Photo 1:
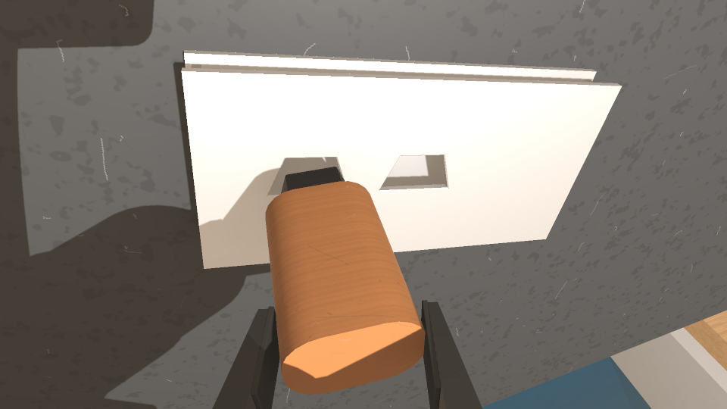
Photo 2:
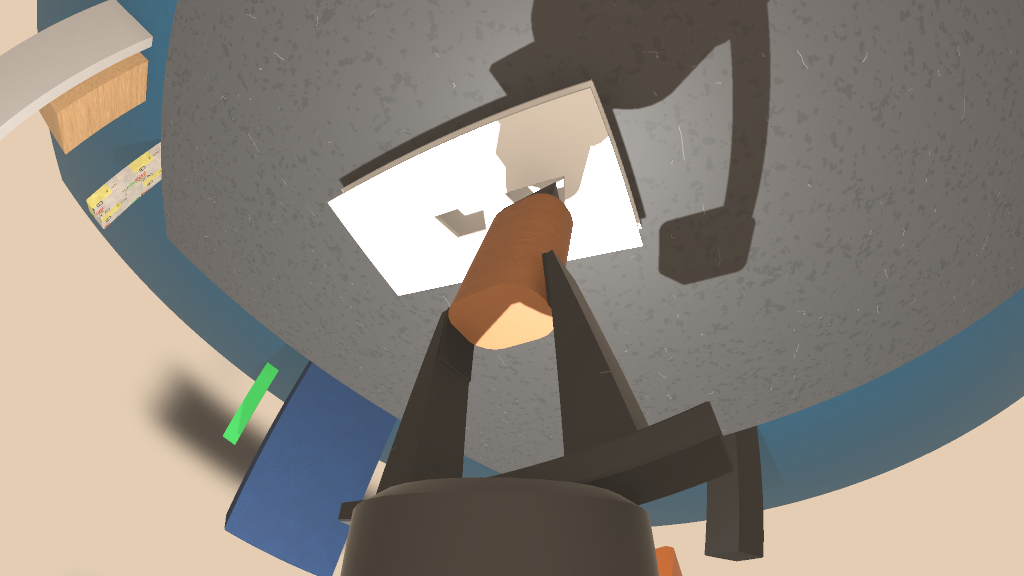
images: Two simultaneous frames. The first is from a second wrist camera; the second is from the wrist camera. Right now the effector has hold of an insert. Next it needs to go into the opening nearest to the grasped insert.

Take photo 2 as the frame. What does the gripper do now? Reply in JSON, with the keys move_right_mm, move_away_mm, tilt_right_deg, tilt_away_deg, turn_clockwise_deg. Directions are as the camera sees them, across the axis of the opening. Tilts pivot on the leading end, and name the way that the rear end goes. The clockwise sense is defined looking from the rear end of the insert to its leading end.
{"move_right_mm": -0.2, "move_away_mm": -0.2, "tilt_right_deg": 0, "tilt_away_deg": 2, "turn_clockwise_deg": 10}
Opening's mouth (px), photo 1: x=309, y=176
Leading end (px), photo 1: x=313, y=186
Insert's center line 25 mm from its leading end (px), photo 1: x=324, y=233
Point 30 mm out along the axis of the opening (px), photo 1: x=325, y=227
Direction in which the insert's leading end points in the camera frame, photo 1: [-0.24, -0.63, 0.74]
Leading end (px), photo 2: x=537, y=207
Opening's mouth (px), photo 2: x=540, y=199
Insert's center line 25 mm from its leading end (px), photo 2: x=527, y=237
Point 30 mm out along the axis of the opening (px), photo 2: x=527, y=235
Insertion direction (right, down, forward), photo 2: [0.23, -0.68, 0.69]
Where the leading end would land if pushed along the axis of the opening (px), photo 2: x=540, y=200
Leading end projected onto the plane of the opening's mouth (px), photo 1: x=309, y=176
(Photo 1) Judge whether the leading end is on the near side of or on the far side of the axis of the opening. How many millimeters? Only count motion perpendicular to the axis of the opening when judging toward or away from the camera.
0 mm
